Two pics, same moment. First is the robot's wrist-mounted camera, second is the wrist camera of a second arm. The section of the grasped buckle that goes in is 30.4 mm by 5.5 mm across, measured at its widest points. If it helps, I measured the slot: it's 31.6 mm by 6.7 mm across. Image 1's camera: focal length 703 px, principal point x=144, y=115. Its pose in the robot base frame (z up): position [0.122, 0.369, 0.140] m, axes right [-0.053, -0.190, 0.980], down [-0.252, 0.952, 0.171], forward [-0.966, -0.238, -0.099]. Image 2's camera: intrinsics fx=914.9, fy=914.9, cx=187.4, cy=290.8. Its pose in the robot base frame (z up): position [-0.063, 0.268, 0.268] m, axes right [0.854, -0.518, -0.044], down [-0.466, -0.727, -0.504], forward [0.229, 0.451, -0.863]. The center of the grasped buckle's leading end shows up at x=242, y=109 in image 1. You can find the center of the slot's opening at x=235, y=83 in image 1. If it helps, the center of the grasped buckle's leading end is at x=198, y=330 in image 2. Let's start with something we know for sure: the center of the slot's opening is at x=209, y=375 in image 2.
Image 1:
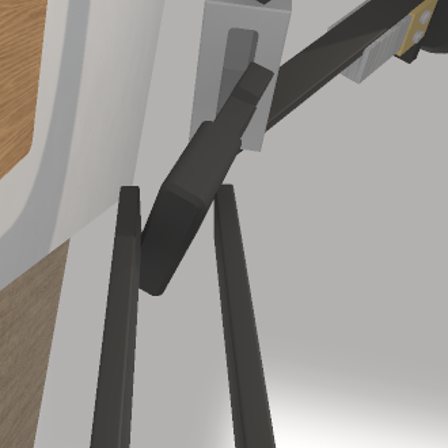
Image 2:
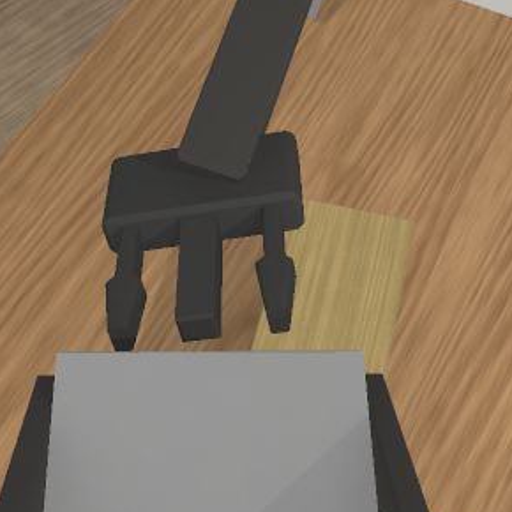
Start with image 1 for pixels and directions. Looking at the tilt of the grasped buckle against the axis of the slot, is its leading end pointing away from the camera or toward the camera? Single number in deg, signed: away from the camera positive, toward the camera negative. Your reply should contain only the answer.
2

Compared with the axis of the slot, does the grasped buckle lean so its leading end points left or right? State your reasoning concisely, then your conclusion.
Leading end at x=242, y=109
30 mm back along its center line: x=189, y=198
If it were straight, that would be at x=232, y=212
The difference has a component of 44.4 px left
At about 5.11 px/mm, that's 44.4 / 5.11 = 8.7 mm
Its rear end leans asin(8.7 / 30) = 17° that way, so its leading end points right
Final answer: right

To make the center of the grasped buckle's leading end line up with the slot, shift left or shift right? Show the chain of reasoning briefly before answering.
Leading end at x=242, y=109, slot at x=235, y=83
Gap along the axis ≈ 6.5 mm
Pushed straight in, it lands at x=244, y=90
Its miss has a component of 10.1 px right
Scale that way ≈ 4.35 px/mm
Offset = 10.1 / 4.35 = 2.3 mm
Final answer: left

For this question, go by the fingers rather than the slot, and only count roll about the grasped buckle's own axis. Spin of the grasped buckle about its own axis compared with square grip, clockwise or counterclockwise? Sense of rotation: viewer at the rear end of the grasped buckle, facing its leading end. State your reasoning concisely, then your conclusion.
Across its leading end, its midline runs from x=231, y=103 to x=253, y=115
Square in the fingers, that would run from x=231, y=106 to x=254, y=112
So it's rolled about 17° clockwise
Final answer: clockwise

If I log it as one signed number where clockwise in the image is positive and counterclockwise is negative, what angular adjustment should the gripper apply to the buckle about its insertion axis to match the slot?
-11°

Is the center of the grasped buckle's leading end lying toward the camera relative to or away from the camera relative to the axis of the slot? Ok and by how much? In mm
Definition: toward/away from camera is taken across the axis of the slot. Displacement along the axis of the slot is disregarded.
1.8 mm away

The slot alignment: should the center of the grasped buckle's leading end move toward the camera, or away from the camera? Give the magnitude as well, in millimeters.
1.8 mm toward
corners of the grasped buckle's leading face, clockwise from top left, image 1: x=251, y=60, x=274, y=72, x=234, y=152, x=214, y=141
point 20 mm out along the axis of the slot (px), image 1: x=227, y=145
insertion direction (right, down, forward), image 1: [0.17, -0.68, 0.71]
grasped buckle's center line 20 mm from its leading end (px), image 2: x=201, y=243
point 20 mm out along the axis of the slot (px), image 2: x=208, y=261
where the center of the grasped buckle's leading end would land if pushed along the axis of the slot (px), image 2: x=197, y=369
